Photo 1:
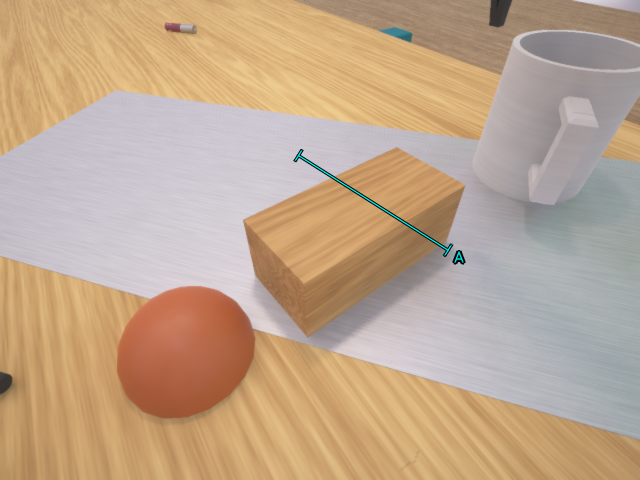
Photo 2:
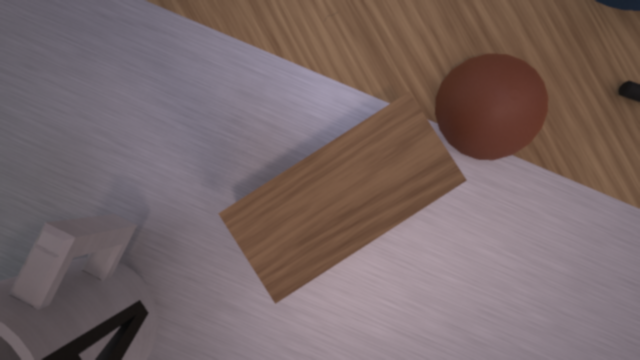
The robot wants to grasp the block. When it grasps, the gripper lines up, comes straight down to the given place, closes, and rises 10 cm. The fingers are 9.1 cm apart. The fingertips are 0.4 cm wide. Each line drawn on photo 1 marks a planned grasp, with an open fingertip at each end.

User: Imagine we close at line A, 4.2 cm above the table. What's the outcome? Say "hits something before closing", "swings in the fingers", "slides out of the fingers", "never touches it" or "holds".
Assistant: never touches it

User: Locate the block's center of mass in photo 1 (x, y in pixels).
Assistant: (357, 231)
